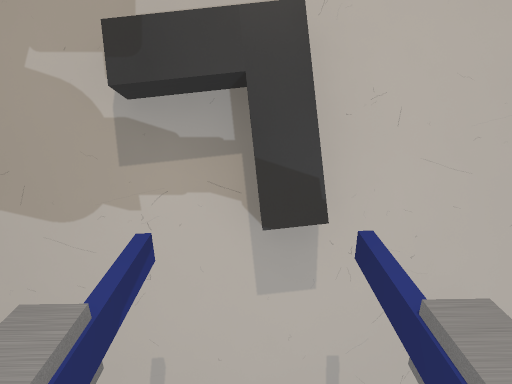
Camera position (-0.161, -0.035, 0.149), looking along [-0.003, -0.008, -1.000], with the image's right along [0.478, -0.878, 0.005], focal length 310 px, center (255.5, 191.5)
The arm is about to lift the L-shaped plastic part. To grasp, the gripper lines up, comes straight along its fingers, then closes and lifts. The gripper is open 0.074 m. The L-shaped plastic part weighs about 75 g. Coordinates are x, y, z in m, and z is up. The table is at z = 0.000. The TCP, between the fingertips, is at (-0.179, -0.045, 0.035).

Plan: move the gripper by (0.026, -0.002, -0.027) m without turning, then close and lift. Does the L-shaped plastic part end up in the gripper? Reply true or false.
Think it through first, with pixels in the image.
Open fingertips: (203, 187) and (366, 185)
Their height above the table: 0.008 m
Way in: clear.
The fingers overlap it by 0.015 m from their tips.
Width at the pads: 0.028 m
Once gripped, the pads press on it head-on.
Weight: about 75 g
Center of mass: (242, 95)
The pads can hold that.
Answer: true

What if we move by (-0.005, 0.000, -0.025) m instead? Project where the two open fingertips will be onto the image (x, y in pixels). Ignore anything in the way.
(166, 246) and (332, 244)

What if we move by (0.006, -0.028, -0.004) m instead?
(229, 267) and (424, 265)

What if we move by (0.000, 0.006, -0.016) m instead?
(152, 232) and (330, 230)

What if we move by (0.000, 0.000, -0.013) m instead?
(164, 241) and (345, 238)

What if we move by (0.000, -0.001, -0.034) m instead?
(178, 234) and (333, 232)
